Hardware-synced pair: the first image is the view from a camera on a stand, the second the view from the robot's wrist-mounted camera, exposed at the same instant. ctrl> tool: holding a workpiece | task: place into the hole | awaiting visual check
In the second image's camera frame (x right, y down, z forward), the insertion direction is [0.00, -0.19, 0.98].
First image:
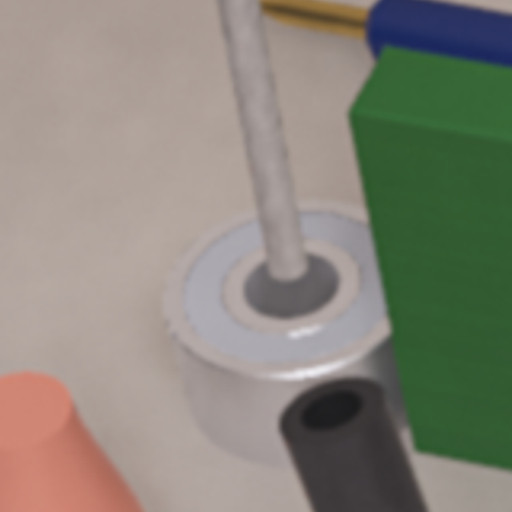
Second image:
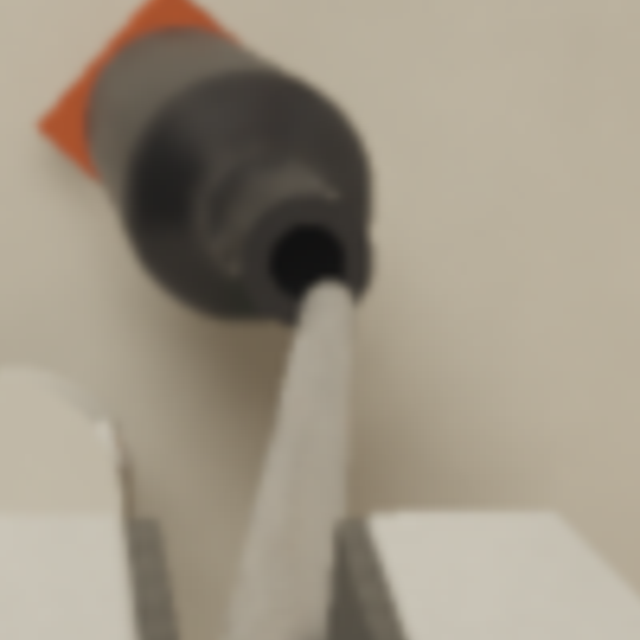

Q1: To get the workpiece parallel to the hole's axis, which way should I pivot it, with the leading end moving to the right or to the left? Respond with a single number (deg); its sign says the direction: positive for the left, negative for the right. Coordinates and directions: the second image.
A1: 10.2
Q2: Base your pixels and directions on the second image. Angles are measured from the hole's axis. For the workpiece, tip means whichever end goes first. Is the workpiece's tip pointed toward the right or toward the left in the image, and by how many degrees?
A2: Toward the right, 10.2°
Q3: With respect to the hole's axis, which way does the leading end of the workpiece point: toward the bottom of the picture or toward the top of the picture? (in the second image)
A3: down
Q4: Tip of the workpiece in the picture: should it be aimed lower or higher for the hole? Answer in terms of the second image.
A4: higher
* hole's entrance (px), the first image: [331, 410]
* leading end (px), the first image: [288, 267]
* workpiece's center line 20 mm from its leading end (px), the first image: [260, 118]
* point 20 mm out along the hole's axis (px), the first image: [276, 267]
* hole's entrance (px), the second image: [307, 262]
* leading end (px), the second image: [329, 310]
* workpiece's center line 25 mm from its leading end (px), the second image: [323, 349]
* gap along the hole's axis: 19.0 mm
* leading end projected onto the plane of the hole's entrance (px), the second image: [297, 272]
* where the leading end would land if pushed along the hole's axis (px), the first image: [340, 403]
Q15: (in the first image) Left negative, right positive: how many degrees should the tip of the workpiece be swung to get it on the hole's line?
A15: 8.5°
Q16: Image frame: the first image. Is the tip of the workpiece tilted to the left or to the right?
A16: The tip is tilted to the left.
